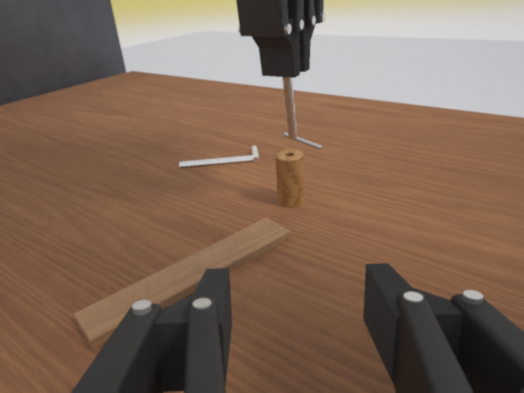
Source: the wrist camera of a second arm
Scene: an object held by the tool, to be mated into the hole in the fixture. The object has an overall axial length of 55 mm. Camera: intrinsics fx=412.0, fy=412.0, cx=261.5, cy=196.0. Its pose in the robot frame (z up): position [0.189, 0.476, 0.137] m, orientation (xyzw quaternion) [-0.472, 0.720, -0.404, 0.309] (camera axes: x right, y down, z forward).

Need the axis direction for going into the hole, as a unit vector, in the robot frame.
[0.00, 0.00, -1.00]

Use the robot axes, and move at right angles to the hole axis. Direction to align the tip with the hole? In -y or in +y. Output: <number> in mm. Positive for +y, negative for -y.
3.6

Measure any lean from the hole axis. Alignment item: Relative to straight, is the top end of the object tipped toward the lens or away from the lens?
The top end is tipped 5° toward the lens.

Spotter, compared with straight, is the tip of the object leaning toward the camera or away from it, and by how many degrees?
Away from the camera, 5°

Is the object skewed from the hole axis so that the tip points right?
yes

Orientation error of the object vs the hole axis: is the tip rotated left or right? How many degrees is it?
right, 4°

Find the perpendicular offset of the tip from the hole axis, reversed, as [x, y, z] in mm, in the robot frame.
[-1.4, 3.6, 0.0]

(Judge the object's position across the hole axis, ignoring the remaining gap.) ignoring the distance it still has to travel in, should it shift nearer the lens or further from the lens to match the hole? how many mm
nearer the lens, 2.8 mm

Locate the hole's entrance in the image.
(289, 154)

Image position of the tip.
(293, 137)

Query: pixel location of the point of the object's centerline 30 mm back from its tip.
(288, 90)

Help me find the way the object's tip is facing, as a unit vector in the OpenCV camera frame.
[0.13, 0.82, 0.55]

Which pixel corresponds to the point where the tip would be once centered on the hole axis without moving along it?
(288, 138)

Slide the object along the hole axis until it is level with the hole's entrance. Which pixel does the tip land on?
(293, 152)

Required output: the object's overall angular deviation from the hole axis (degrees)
6°
